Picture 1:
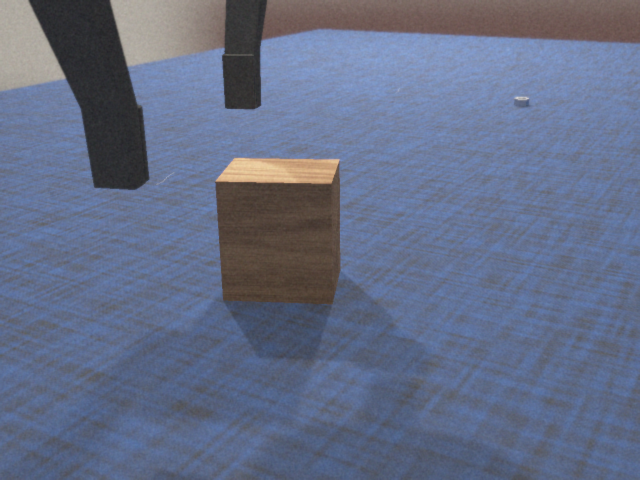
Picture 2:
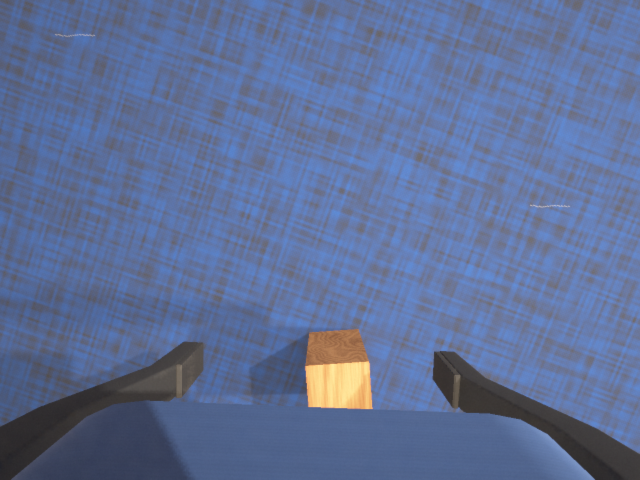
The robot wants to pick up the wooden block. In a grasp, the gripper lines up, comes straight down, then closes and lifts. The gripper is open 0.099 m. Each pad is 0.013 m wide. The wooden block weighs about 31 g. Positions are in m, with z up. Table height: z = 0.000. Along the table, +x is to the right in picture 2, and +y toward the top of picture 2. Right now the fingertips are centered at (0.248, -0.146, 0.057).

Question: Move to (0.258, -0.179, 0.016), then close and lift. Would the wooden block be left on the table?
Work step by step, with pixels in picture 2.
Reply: Open fingertips: (250, 379) and (423, 386)
Their height above the table: 0.016 m
Way in: clear.
The fingers overlap it by 0.028 m from their tips.
Width at the pads: 0.031 m
Once gripped, the pads press on it about 5° from head-on.
Weight: about 31 g
Center of mass: (337, 379), 0.005 m horizontally from the middle of where it's gripped
The pads can hold that.
Answer: No.
